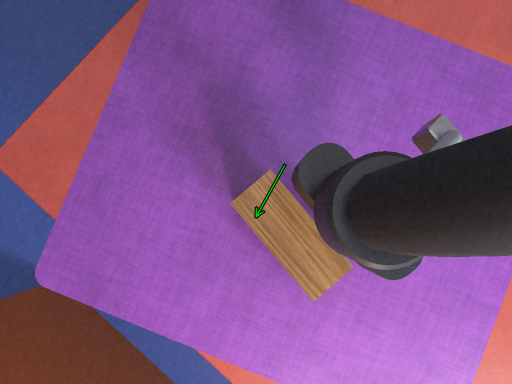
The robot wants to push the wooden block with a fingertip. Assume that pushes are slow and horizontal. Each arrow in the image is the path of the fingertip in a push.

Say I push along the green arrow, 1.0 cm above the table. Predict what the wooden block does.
It slides, and turns counterclockwise by about 35° (seen from above).
